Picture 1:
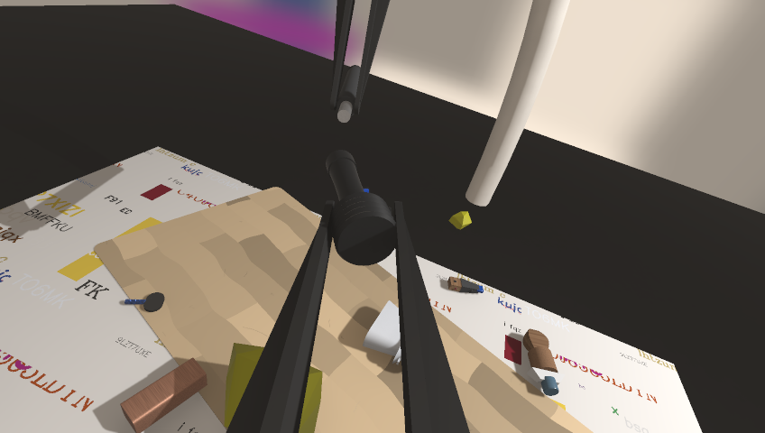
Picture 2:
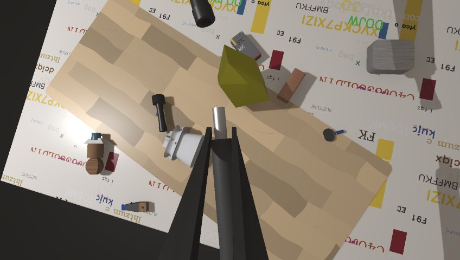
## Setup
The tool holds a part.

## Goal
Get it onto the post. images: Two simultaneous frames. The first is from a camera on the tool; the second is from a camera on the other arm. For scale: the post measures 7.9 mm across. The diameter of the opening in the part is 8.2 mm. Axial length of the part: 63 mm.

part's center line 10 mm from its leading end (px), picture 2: (201,7)
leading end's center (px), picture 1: (339,162)
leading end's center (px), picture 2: (206,21)
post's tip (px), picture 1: (343,116)
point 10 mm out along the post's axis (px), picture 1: (342,121)
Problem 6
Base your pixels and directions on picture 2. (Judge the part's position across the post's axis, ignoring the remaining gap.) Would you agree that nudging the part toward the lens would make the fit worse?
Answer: No
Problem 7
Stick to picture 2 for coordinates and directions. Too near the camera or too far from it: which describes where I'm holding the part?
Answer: Too far from it.
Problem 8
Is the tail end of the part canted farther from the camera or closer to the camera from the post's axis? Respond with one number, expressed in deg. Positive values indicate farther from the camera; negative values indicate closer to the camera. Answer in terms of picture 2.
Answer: -1
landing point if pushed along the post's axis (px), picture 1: (348,122)
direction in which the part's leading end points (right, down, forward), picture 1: [-0.25, -0.54, 0.81]
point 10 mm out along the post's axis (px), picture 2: (217,92)
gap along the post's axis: 58.4 mm
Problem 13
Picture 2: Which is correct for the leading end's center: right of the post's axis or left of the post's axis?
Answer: left
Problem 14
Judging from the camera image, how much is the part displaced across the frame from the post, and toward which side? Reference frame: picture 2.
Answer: 3.2 mm toward the left
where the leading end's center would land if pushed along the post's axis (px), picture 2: (213,109)
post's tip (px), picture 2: (218,108)
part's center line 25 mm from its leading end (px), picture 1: (348,187)
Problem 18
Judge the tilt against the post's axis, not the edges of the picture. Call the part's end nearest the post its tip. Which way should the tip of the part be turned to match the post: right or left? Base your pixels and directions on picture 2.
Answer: Left
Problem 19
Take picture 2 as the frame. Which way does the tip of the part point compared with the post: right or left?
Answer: Right
